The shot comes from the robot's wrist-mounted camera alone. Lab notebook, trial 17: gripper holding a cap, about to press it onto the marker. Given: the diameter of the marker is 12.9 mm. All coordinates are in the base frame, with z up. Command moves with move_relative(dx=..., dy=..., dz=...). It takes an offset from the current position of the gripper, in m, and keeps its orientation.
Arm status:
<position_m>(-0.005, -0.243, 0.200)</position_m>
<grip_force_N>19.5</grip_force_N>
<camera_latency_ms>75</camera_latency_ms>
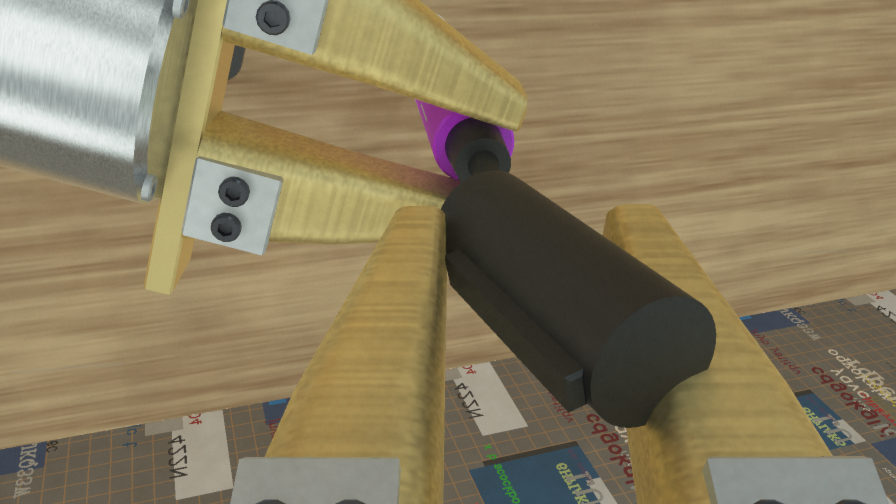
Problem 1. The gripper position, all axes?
(-0.005, -0.243, 0.200)

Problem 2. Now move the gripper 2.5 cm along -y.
move_relative(dx=0.000, dy=-0.025, dz=0.000)
